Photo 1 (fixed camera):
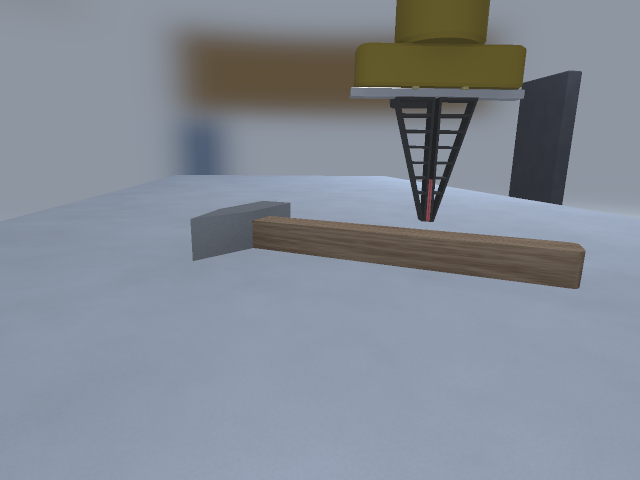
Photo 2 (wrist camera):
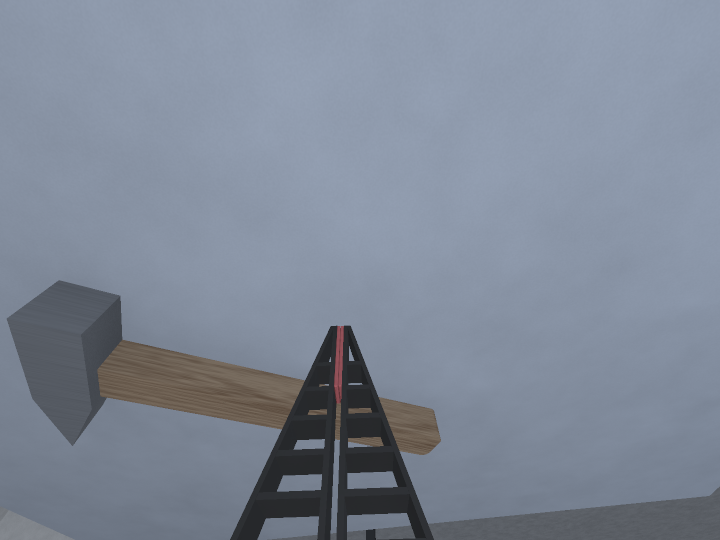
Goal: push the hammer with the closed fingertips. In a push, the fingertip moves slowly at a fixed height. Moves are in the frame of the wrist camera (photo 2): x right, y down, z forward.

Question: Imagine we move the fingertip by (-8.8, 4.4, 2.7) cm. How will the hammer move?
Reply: It slides, and turns clockwise by about 25° (seen from above).

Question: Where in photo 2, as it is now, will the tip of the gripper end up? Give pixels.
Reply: (186, 402)

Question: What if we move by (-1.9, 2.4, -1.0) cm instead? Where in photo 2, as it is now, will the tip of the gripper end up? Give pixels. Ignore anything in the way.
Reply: (295, 394)
